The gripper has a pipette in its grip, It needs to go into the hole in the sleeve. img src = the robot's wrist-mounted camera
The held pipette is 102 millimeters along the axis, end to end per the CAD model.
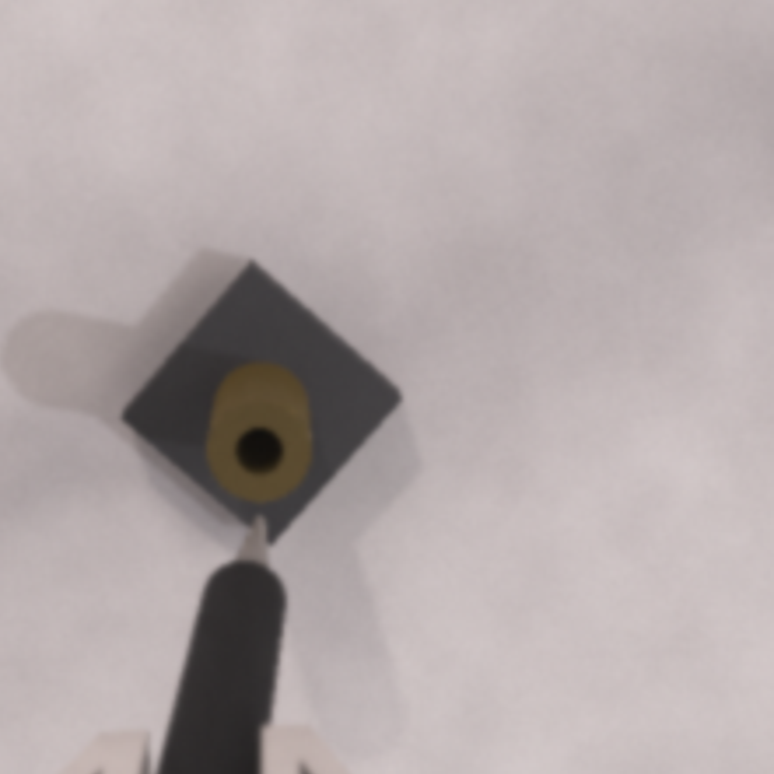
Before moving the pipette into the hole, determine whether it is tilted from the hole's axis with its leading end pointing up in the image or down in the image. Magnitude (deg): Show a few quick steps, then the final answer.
Leading end at (259, 520)
50 mm back along its center line: (235, 648)
If it were straight, that would be at (255, 628)
The difference has a component of 20.6 px down in the image
At about 9.09 px/mm, that's 20.6 / 9.09 = 2.3 mm
Its back end leans asin(2.3 / 50) = 3° that way, so its leading end points up in the image
=> 3° up
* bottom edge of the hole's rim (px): (259, 475)
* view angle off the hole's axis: 11°
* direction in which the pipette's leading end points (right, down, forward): [0.04, -0.33, 0.94]
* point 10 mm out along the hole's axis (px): (258, 464)
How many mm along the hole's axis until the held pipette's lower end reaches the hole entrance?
Hard to tell when looking along the axis: about 29 to 61 mm. A side view would help.
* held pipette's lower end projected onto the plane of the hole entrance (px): (262, 456)
